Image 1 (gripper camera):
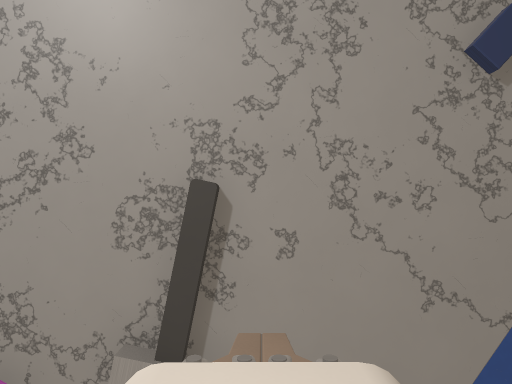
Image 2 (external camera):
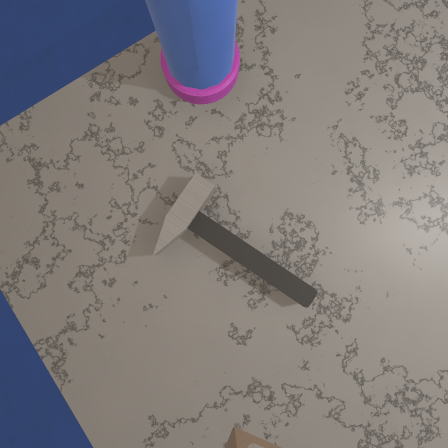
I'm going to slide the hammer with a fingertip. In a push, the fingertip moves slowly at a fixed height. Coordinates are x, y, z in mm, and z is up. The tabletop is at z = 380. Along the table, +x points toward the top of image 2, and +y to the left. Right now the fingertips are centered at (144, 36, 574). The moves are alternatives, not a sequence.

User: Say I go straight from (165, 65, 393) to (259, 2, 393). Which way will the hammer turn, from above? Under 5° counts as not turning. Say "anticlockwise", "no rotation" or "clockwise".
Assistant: anticlockwise

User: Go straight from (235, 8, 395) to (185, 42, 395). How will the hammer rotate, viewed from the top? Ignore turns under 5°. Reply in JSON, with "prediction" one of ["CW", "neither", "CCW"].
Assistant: {"prediction": "CW"}

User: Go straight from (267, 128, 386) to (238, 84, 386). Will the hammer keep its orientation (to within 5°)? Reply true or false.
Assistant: false

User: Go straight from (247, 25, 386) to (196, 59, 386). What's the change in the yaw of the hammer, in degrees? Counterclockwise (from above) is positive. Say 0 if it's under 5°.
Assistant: -48

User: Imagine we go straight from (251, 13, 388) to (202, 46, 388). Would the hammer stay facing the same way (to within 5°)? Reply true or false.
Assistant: false

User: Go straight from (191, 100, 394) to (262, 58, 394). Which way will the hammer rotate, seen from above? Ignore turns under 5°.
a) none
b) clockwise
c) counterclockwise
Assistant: c

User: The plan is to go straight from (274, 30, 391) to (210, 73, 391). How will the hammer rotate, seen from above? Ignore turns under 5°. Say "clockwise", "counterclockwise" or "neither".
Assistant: clockwise
